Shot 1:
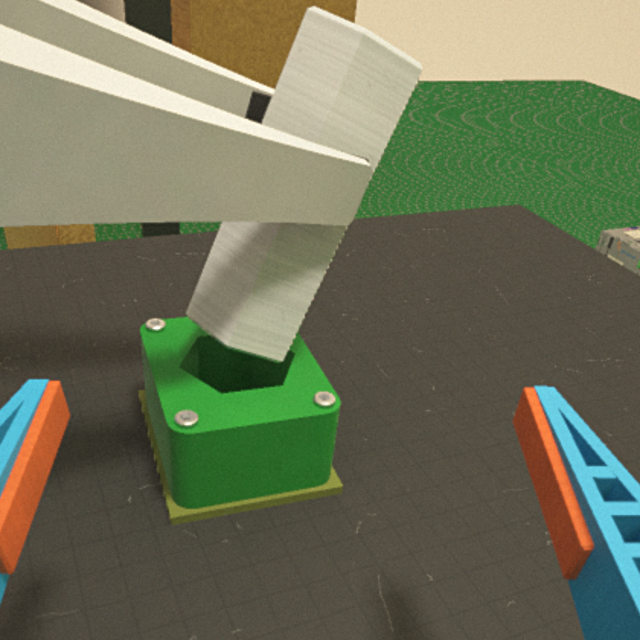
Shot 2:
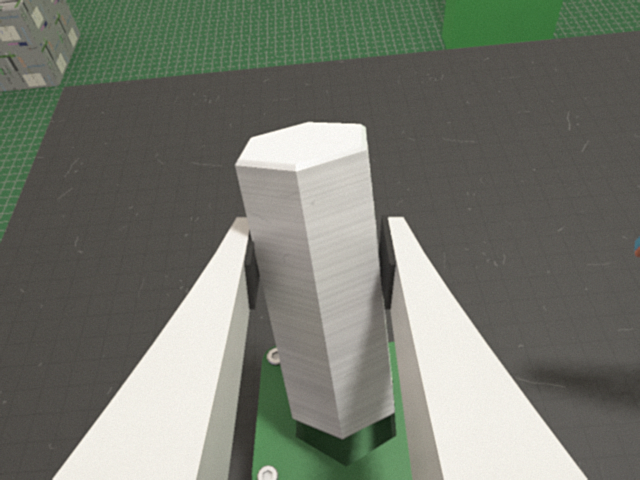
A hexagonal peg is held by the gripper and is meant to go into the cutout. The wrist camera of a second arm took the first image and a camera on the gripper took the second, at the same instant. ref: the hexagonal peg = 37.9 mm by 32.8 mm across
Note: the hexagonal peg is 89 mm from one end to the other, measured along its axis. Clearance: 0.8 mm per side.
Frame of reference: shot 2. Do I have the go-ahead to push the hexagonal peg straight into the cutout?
Not yet. Swing the hexagonal peg's top 3° right and 24° toward the camera, pivoting on its tip. Then slide it straight in.
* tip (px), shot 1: (239, 333)
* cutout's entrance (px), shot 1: (238, 360)
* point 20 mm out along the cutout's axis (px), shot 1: (239, 305)
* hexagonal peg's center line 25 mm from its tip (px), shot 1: (270, 261)
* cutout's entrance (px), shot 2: (345, 407)
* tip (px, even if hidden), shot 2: (344, 396)
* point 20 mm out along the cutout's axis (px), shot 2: (343, 384)
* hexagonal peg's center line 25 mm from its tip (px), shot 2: (334, 337)
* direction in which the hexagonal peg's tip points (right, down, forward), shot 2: [0.14, 0.88, 0.46]
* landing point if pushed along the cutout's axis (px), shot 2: (345, 407)
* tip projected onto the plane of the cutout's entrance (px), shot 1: (238, 359)
